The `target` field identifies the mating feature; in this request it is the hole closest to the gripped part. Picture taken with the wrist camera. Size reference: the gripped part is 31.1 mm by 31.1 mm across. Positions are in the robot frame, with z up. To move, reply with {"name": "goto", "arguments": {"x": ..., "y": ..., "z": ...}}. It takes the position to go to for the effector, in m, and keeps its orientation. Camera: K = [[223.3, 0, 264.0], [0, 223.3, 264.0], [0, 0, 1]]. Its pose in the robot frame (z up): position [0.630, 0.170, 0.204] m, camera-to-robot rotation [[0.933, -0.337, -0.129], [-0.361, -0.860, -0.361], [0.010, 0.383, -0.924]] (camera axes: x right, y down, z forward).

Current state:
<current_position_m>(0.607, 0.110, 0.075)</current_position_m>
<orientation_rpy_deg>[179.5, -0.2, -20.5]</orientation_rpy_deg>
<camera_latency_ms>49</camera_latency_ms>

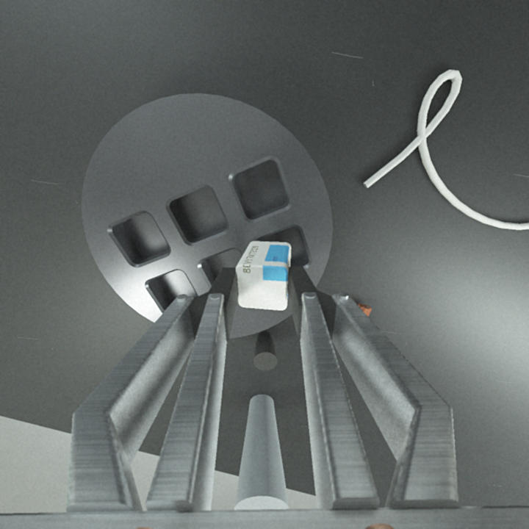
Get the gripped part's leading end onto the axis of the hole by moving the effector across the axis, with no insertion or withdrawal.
{"name": "goto", "arguments": {"x": 0.619, "y": 0.110, "z": 0.075}}
